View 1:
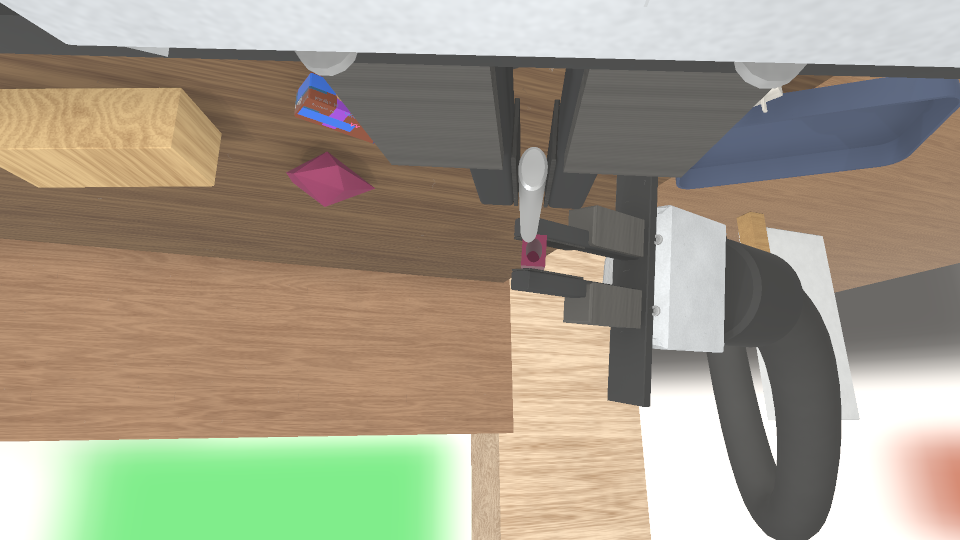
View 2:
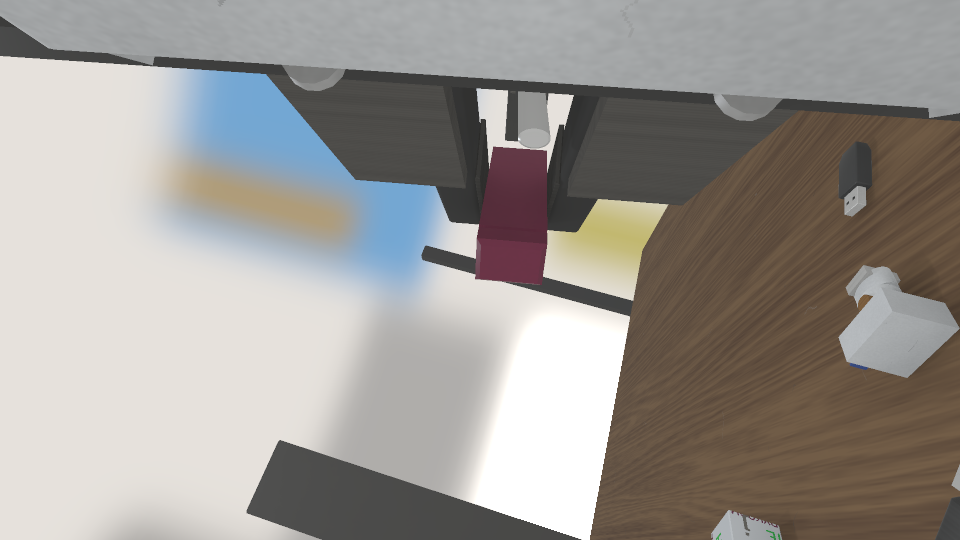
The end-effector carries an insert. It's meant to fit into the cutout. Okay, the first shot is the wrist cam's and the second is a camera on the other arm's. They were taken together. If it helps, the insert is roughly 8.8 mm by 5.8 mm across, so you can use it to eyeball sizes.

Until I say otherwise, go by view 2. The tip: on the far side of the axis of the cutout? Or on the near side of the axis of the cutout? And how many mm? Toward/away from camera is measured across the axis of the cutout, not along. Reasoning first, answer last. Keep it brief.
Tip at (534, 139), cutout at (518, 166)
Gap along the axis ≈ 21.4 mm
Pushed straight in, it lands at (532, 177)
Its miss has a component of 9.7 px to the far side
Scale that way ≈ 3.85 px/mm
Offset = 9.7 / 3.85 = 2.5 mm
Answer: far side, 2.5 mm
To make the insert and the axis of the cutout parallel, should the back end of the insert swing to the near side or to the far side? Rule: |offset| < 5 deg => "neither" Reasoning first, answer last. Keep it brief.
Tip at (534, 139)
30 mm back along its center line: (532, 99)
If it were straight, that would be at (535, 99)
The difference has a component of 0.3 px to the near side
At about 3.16 px/mm, that's 0.3 / 3.16 = 0.1 mm
Its back end leans asin(0.1 / 30) = 0° that way
Answer: neither
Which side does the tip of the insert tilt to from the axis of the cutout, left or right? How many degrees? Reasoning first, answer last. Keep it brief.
Tip at (534, 139)
30 mm back along its center line: (532, 99)
If it were straight, that would be at (535, 99)
The difference has a component of 3.7 px left
At about 3.2 px/mm, that's 3.7 / 3.2 = 1.2 mm
Its back end leans asin(1.2 / 30) = 2° that way, so its tip points right
Answer: right, 2 deg
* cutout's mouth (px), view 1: (533, 250)
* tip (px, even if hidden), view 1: (528, 229)
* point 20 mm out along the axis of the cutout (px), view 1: (535, 241)
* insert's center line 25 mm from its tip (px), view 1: (529, 216)
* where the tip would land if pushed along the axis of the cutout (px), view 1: (528, 240)
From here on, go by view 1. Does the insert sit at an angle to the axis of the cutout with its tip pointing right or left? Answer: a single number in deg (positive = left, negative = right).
0
